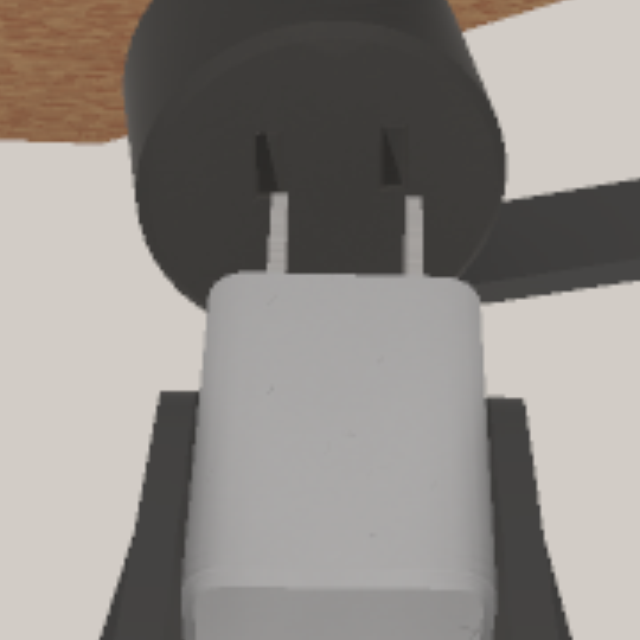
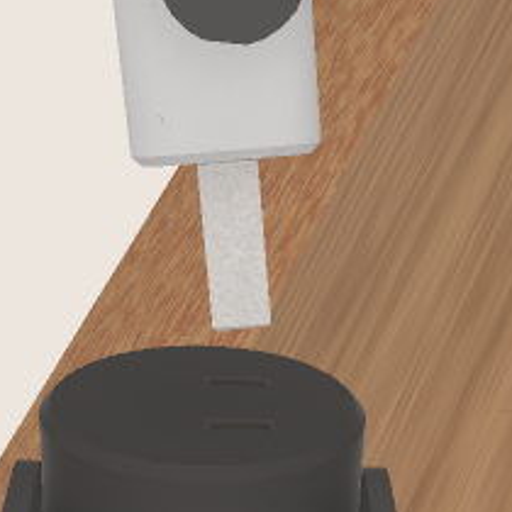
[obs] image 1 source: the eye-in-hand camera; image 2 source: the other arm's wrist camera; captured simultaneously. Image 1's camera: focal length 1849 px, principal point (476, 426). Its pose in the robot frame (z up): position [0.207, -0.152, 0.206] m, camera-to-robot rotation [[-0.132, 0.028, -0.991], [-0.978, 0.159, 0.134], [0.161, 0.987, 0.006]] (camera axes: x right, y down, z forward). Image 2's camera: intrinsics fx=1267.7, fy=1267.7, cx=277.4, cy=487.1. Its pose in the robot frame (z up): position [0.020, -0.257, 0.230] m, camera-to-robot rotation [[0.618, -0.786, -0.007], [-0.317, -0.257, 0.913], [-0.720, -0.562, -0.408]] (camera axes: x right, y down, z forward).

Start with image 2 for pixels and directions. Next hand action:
Tilt the grasped power plug's rear end 6.9° right and 9.0° to the near side, pivoting on its tip. Then push it straight in.
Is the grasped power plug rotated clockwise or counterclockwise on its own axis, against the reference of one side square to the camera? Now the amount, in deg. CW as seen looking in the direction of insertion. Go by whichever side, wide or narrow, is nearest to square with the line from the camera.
0.4° counterclockwise
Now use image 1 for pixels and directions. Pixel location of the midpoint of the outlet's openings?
(331, 162)
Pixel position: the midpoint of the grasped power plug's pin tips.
(346, 219)
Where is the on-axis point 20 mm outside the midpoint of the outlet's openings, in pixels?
(362, 276)
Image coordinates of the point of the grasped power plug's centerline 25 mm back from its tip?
(343, 405)
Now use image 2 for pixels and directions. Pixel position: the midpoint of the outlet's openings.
(238, 401)
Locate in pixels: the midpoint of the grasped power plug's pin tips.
(240, 317)
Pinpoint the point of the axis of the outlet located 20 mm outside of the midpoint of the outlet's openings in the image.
(243, 233)
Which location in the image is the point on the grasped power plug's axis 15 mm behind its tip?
(228, 182)
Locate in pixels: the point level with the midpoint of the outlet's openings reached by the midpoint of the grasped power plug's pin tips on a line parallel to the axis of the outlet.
(238, 401)
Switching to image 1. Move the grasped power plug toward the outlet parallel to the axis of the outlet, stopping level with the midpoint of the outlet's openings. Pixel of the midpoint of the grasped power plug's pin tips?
(331, 162)
